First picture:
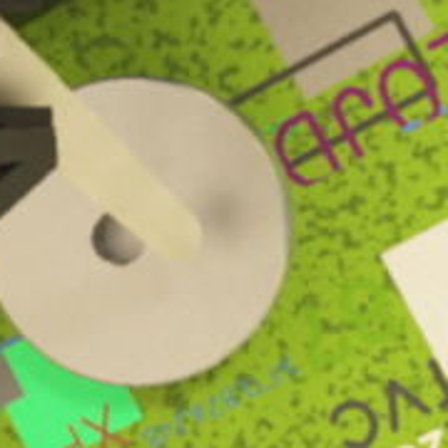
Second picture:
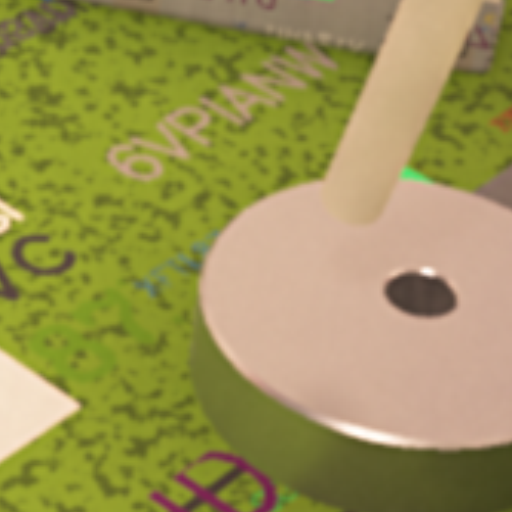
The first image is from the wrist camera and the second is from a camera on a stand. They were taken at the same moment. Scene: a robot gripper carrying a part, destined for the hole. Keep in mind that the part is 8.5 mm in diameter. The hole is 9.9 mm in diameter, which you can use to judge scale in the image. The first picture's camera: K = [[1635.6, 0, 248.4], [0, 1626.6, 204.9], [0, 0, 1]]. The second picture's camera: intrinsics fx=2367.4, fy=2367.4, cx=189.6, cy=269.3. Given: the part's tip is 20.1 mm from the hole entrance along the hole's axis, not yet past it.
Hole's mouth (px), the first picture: (118, 237)
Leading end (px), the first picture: (176, 235)
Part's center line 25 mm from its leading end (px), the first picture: (142, 204)
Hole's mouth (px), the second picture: (421, 293)
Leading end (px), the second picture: (352, 198)
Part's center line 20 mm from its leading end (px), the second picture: (398, 98)
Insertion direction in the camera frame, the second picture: [-0.11, 0.77, 0.63]
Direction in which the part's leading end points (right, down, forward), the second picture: [-0.22, 0.58, 0.78]
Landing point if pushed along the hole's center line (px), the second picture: (330, 319)
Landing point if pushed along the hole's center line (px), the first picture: (197, 226)
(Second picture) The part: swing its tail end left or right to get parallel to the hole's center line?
Left
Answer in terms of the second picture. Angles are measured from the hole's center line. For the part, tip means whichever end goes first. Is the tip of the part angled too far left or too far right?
Too far left
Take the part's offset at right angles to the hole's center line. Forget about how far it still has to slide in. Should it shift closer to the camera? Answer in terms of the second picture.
No
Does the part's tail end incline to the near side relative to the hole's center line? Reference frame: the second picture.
Yes
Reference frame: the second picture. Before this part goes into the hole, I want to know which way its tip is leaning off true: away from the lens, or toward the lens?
Away from the lens
